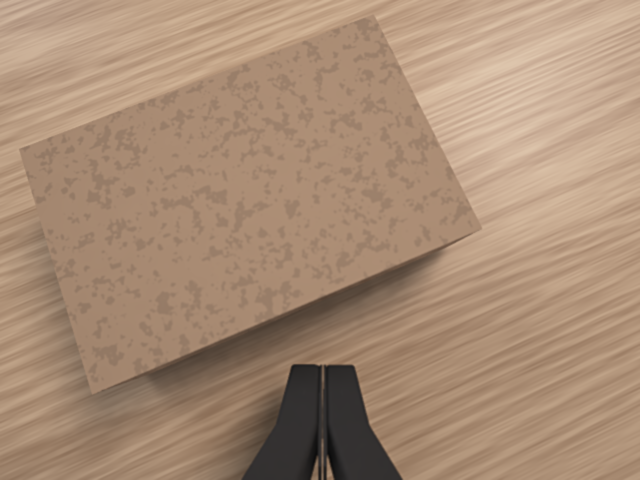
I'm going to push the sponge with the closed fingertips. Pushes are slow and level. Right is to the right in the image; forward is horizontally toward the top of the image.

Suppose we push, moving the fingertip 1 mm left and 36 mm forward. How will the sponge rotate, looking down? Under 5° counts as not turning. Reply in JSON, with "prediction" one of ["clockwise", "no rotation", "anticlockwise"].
{"prediction": "anticlockwise"}
